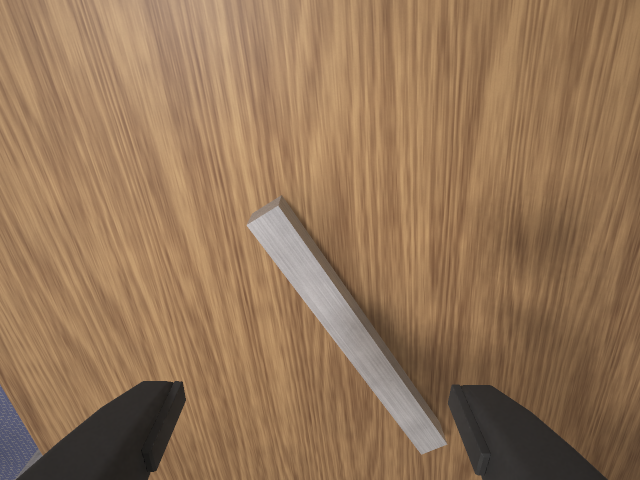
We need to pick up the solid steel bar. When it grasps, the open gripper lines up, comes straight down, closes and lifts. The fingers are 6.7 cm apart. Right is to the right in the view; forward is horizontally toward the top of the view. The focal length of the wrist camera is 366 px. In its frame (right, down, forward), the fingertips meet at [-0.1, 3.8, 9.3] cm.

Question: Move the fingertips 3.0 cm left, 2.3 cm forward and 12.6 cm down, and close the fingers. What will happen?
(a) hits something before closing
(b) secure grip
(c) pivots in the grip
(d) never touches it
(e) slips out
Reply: d
